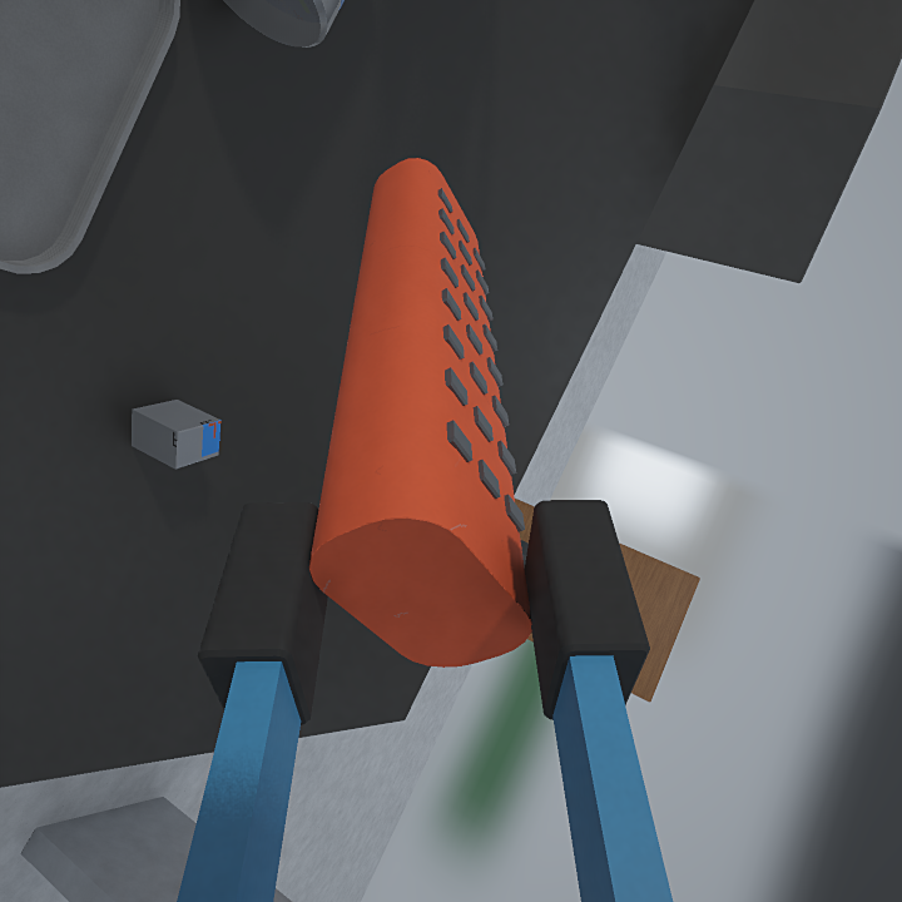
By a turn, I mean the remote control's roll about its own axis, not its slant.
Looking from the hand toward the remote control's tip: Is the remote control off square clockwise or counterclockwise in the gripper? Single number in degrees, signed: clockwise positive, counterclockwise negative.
-30
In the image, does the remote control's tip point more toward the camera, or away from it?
Away
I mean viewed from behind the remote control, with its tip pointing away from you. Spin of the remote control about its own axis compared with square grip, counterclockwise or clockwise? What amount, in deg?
30 degrees counterclockwise
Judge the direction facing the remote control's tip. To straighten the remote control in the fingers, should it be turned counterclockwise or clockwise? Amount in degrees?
30 degrees counterclockwise
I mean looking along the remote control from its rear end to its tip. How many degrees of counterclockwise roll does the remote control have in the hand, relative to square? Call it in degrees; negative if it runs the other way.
30
